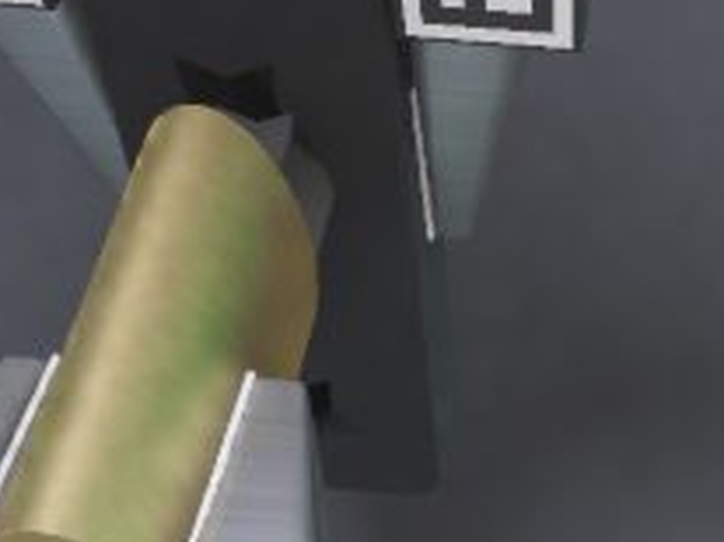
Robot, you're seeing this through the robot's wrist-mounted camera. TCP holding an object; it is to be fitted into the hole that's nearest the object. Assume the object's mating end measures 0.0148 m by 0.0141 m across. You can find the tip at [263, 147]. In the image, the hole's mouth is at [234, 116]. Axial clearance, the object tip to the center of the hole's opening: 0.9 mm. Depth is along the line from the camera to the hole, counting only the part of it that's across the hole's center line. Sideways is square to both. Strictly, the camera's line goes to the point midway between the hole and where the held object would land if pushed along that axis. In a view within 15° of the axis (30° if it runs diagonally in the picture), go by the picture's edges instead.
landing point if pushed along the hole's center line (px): [265, 141]
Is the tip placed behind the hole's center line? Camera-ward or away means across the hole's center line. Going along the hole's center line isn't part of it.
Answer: yes
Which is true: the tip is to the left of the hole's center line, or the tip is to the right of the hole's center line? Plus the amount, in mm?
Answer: right, 4 mm
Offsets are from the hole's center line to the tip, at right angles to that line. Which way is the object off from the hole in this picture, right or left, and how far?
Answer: Right, 4 mm
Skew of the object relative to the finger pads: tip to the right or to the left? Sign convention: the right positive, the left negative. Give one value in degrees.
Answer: 0
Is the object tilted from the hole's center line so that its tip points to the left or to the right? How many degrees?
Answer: left, 1°
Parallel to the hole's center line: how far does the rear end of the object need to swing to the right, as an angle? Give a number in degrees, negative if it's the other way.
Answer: -1
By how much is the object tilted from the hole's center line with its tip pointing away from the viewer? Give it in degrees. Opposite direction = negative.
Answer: -4
